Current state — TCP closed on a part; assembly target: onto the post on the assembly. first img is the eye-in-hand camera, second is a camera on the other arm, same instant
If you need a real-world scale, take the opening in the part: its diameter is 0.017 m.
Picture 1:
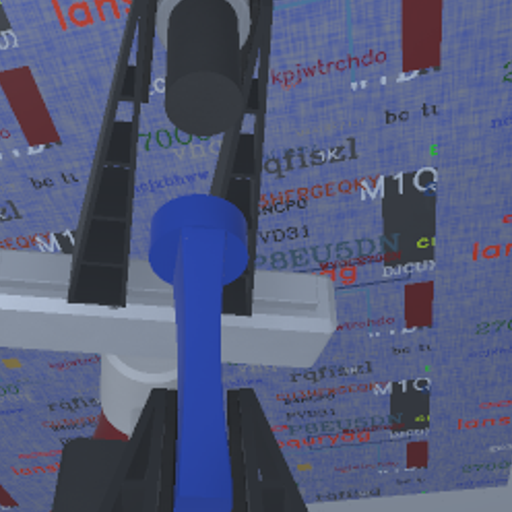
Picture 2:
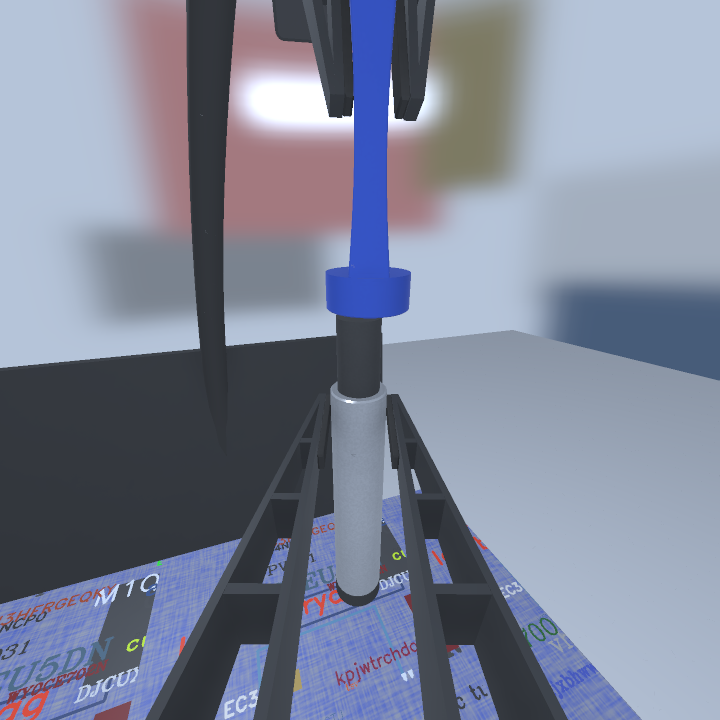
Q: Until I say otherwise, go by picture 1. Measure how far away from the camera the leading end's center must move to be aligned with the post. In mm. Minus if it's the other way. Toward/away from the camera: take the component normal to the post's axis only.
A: -26
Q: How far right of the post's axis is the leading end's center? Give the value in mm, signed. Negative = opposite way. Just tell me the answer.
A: -1
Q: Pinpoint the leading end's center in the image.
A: (198, 228)
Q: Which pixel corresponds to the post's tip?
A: (203, 105)
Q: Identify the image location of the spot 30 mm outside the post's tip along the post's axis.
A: (204, 214)
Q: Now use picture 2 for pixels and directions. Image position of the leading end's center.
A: (367, 307)
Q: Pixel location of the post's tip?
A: (358, 315)
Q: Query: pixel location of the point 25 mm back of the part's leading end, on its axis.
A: (369, 202)
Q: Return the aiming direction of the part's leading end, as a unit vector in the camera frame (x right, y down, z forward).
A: [-0.01, 0.92, 0.38]
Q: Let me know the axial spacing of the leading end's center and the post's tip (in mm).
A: 9
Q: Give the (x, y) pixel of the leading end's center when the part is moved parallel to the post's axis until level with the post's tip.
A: (367, 340)
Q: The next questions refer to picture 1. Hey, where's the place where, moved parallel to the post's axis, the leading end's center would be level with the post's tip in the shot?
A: (198, 198)
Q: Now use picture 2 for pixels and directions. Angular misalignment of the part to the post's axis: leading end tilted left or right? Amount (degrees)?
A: 0°
